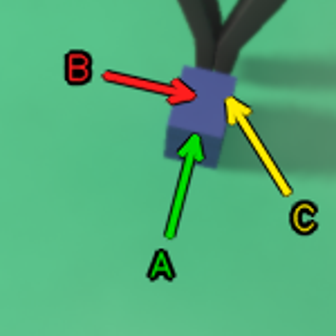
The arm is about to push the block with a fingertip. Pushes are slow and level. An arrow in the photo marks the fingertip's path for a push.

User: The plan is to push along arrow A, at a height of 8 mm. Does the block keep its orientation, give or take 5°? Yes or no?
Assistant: Yes

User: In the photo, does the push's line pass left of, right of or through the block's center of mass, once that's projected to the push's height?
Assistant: Through it

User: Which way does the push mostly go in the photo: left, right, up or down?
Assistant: up

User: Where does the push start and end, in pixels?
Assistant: From (169, 235) to (195, 138)
